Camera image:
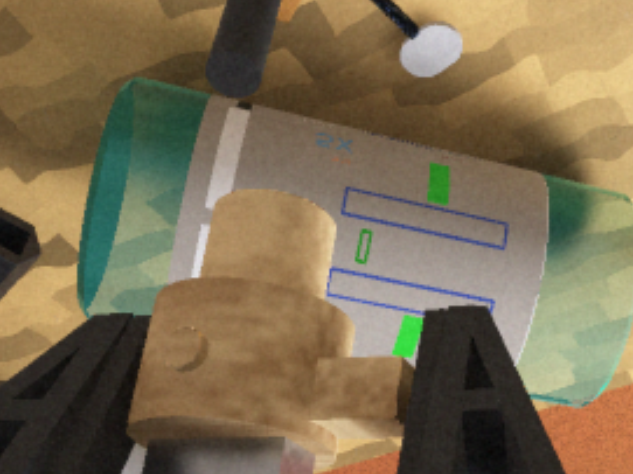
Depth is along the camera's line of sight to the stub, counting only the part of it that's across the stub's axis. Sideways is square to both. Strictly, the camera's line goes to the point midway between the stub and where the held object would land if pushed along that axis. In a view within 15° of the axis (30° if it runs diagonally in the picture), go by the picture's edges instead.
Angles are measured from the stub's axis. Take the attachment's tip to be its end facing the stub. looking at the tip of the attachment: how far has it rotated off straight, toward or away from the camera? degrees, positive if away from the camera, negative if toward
-22°

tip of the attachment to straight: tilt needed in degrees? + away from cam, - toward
+22°

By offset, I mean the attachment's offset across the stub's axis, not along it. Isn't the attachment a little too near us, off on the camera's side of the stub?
Yes

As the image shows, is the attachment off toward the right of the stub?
Yes

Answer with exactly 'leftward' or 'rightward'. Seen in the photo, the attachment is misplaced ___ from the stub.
rightward
